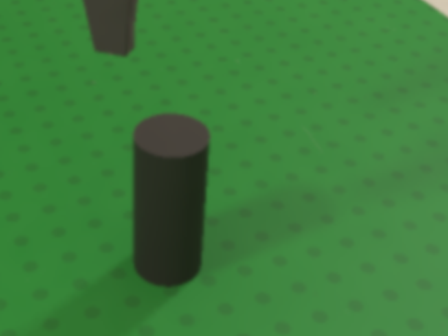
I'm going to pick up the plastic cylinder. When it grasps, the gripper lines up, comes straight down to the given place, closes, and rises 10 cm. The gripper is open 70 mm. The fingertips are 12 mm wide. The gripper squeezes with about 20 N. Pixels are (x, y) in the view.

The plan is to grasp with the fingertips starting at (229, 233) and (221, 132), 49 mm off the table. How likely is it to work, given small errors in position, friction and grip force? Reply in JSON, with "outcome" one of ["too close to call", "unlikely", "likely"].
{"outcome": "unlikely"}
